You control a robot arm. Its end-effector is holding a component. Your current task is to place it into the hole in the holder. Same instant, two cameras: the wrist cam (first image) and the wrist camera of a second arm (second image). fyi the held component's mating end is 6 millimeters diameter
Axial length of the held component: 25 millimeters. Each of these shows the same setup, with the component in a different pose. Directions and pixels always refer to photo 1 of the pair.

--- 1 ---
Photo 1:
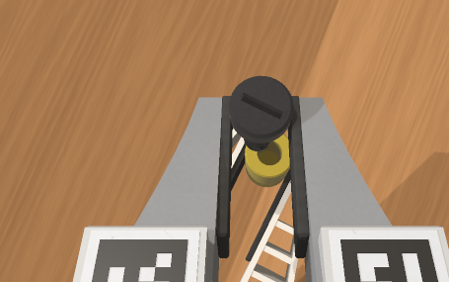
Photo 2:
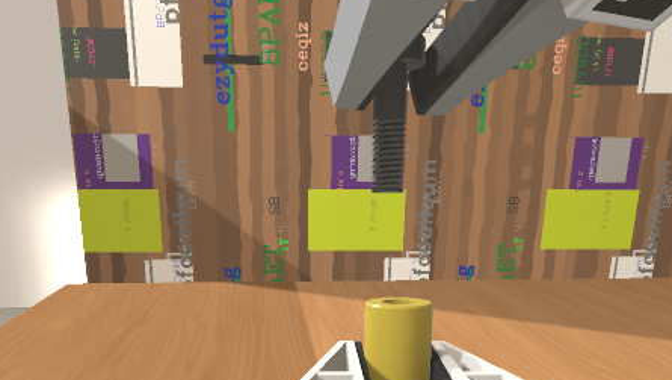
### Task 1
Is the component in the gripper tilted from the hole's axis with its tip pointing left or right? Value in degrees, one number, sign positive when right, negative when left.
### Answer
-1
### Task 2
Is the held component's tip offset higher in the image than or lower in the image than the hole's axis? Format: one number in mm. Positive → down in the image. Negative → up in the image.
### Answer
0
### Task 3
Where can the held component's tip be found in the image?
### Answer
[257, 138]
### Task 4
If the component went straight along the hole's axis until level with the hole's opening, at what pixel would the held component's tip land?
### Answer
[256, 154]
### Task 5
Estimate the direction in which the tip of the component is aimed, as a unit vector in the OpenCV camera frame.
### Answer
[-0.02, 0.23, 0.97]

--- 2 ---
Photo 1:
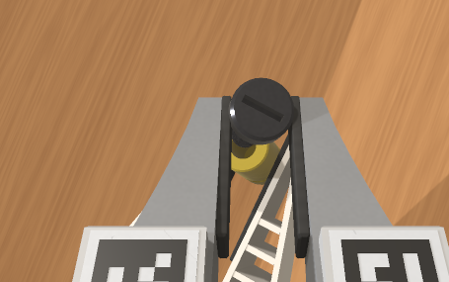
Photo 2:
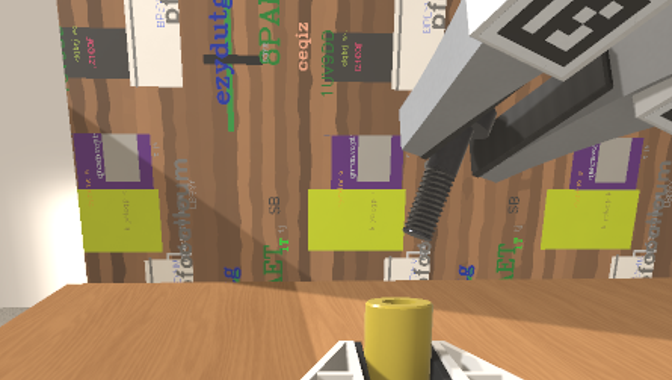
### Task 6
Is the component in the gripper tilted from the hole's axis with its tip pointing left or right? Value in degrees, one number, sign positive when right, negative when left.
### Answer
-21
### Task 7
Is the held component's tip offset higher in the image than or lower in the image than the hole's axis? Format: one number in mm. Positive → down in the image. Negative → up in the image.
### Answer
0
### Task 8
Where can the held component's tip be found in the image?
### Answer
[244, 134]
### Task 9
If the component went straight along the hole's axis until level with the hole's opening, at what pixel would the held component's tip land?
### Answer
[256, 146]
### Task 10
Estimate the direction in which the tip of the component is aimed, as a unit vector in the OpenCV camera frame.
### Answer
[-0.14, 0.18, 0.97]

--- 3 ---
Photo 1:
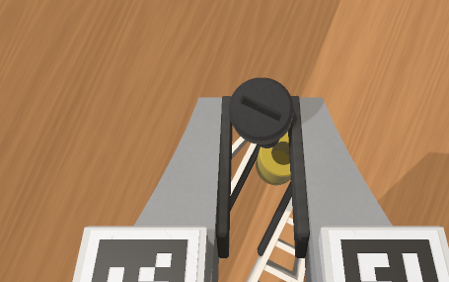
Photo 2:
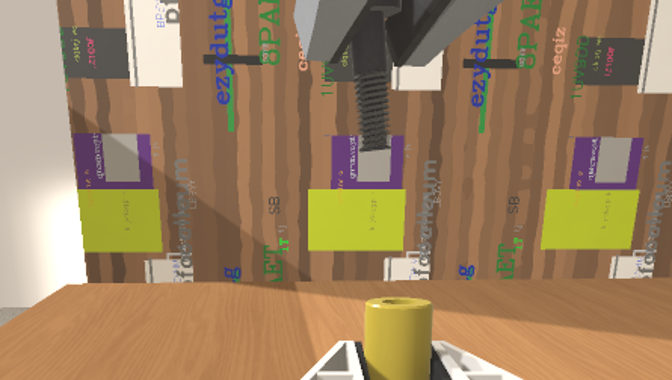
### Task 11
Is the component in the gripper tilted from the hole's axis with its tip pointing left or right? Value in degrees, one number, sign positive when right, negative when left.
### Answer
7
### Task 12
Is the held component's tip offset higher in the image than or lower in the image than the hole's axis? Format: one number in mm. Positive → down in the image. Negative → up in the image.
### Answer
1
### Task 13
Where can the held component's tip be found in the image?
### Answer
[267, 135]
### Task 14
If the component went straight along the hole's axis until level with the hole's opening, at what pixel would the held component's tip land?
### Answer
[259, 155]
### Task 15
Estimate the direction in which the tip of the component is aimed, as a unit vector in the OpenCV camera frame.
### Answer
[0.07, 0.19, 0.98]

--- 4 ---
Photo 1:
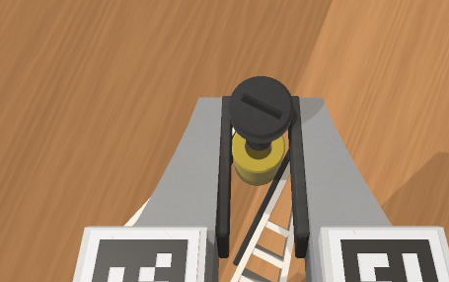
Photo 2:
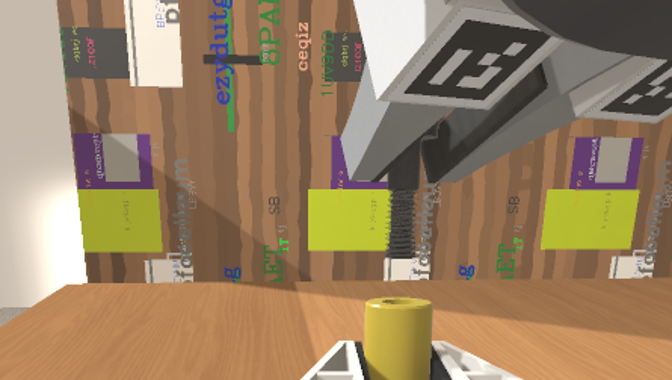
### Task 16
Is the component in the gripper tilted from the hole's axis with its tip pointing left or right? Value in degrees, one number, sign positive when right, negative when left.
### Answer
0
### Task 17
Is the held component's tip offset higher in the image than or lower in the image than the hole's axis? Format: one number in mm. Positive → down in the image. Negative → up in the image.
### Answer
0
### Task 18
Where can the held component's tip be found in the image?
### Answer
[259, 138]
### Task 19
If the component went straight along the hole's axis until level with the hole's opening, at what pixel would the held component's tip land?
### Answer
[258, 146]
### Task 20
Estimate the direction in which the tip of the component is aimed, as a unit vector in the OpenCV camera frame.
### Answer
[0.00, 0.22, 0.97]
